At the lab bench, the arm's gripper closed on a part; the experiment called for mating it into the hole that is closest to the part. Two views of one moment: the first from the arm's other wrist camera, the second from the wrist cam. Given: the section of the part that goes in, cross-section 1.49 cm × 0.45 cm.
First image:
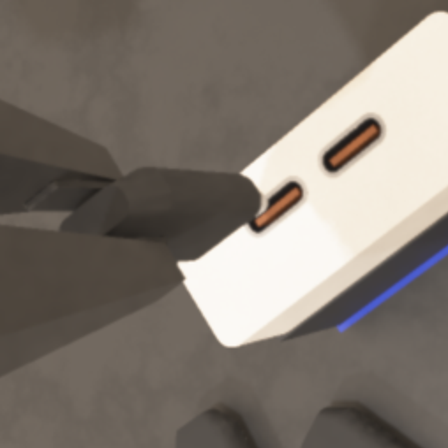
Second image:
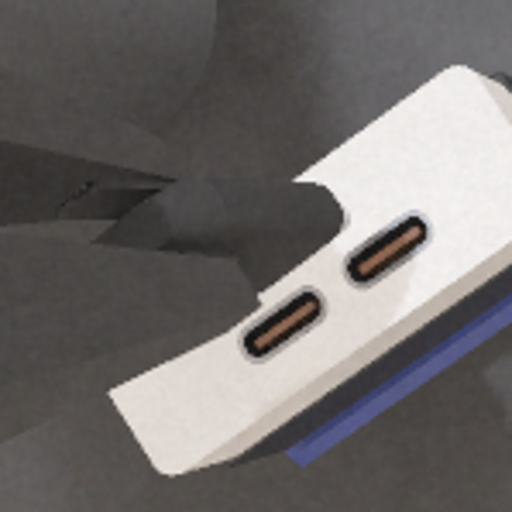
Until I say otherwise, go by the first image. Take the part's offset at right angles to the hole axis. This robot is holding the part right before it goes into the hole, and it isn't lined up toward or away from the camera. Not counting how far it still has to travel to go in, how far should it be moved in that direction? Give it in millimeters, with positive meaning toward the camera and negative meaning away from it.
-4.3 mm
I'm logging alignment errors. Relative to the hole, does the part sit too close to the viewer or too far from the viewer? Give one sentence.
It sits too close to the viewer.
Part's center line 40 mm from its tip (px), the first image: (109, 219)
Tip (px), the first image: (235, 217)
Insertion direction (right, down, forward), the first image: [0.35, -0.06, 0.93]
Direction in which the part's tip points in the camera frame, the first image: [0.26, -0.03, 0.97]
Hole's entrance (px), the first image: (275, 207)
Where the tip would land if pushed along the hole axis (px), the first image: (293, 214)
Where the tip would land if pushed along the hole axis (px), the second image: (362, 241)
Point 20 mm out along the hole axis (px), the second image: (341, 248)
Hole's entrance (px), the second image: (387, 250)
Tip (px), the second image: (310, 238)
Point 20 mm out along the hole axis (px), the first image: (219, 210)
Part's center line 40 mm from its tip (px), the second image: (147, 242)
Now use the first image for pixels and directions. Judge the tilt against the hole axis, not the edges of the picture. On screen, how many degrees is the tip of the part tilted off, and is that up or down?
2°, down
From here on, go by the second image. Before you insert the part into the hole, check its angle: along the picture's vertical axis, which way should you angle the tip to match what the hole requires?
Down
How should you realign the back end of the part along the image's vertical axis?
Tilt it up
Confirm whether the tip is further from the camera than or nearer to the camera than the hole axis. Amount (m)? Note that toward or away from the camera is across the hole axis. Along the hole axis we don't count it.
Further, 0.0044 m
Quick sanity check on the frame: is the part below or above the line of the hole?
Above
